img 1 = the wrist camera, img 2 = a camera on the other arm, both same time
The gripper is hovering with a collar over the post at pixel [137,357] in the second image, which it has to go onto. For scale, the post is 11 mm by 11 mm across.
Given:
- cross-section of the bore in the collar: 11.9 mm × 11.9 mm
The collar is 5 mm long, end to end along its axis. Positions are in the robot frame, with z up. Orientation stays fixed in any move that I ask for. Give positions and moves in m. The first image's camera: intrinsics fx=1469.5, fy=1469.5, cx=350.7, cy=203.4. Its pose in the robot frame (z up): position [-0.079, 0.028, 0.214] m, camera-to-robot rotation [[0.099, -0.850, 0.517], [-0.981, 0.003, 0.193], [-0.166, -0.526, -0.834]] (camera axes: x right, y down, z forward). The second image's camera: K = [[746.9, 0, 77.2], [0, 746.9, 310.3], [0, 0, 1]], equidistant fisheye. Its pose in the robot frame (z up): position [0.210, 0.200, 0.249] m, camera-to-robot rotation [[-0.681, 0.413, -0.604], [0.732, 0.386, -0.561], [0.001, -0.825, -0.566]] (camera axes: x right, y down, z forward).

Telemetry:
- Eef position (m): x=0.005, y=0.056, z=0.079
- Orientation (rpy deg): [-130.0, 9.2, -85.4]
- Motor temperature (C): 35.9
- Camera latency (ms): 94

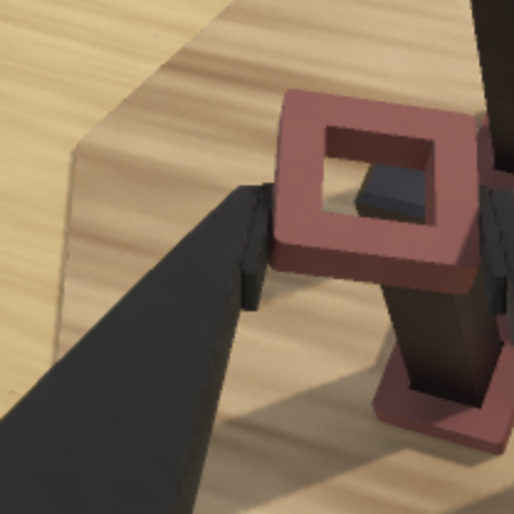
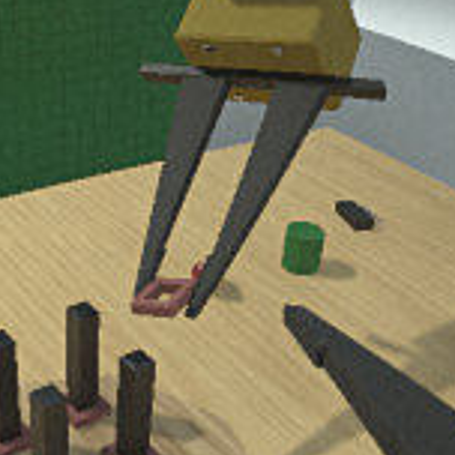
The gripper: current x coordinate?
0.005
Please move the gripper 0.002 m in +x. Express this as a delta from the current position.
x=0.002, y=0.000, z=0.000
